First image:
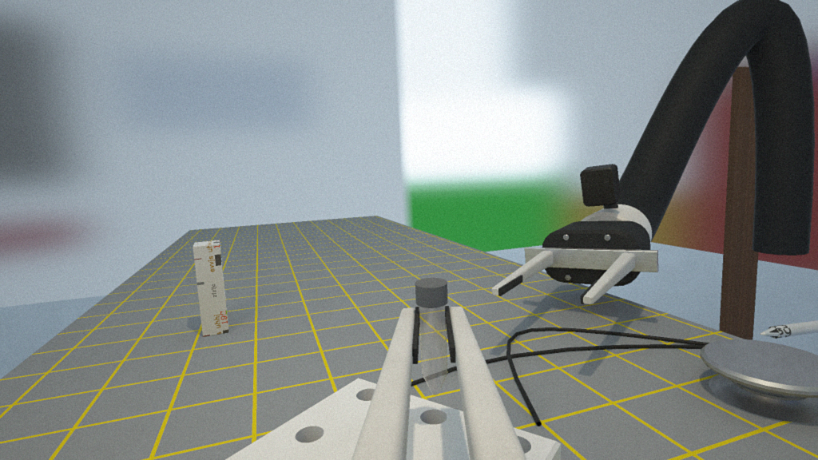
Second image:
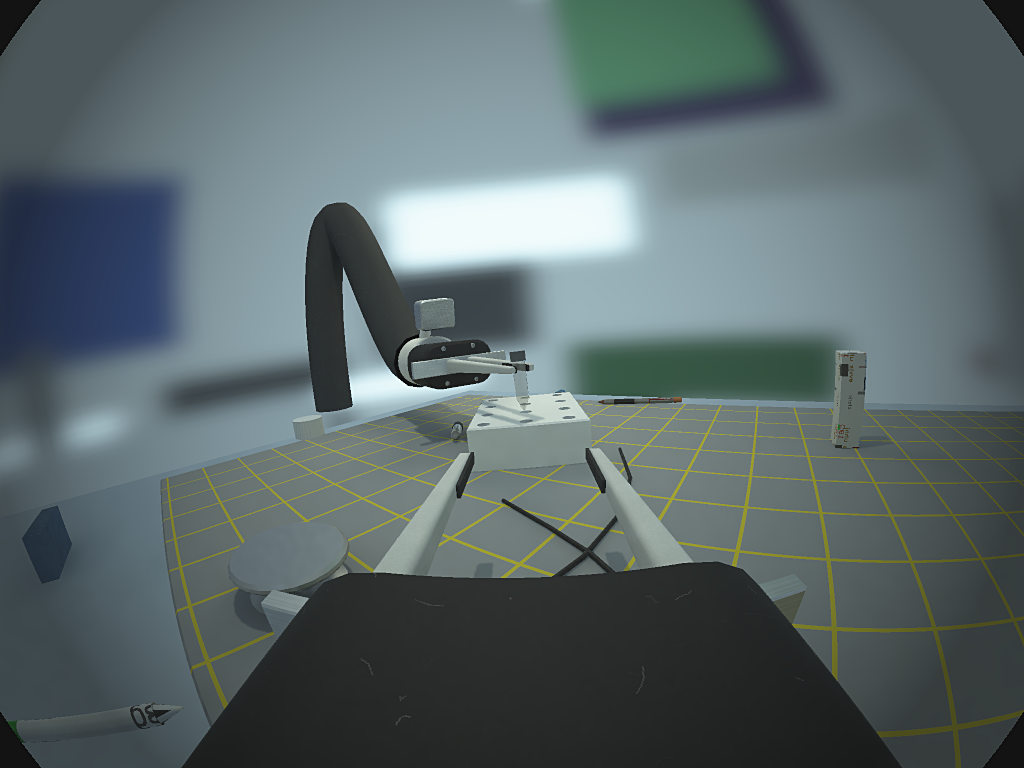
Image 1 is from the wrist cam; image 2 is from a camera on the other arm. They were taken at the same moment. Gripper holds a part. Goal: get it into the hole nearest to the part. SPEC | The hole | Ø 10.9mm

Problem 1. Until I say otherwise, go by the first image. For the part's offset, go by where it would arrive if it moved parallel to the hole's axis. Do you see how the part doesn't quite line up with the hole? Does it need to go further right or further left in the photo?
It needs to go further left.

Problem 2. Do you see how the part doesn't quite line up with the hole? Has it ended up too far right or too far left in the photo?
It's ended up too far right.

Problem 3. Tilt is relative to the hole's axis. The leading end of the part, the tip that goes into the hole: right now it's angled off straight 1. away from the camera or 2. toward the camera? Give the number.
1

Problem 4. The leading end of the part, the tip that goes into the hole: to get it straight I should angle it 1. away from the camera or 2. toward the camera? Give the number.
2

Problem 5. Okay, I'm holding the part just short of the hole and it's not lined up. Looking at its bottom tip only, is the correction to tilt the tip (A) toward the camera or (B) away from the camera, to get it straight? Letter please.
A
